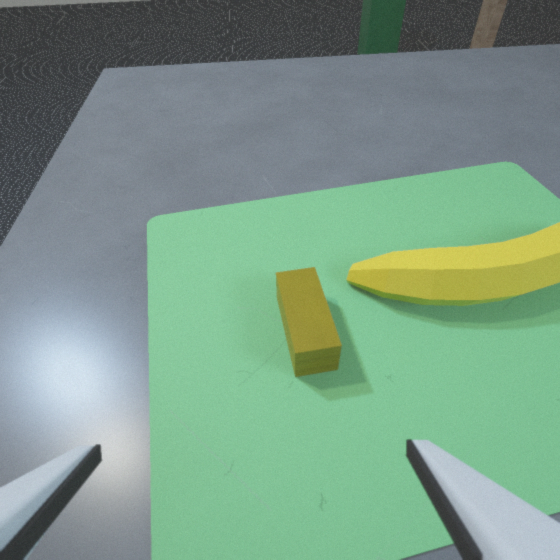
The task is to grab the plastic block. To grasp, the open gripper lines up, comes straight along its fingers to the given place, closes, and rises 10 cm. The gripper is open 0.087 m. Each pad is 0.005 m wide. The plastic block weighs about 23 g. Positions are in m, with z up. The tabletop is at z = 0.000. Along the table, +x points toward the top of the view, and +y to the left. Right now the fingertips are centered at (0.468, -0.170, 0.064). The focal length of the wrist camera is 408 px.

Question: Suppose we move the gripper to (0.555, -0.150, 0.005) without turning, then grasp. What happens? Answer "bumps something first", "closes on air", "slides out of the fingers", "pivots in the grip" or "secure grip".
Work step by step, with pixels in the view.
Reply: Open fingertips: (151, 329) and (312, 326)
Their height above the table: 0.005 m
Way in: a finger hits the plastic block at (319, 345).
Answer: bumps something first

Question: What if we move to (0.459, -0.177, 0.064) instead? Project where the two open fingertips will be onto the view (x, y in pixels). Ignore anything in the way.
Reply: (120, 484) and (440, 480)

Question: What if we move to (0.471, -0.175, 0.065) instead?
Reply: (122, 441) and (421, 436)

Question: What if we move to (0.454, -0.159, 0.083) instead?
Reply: (12, 482) and (387, 476)
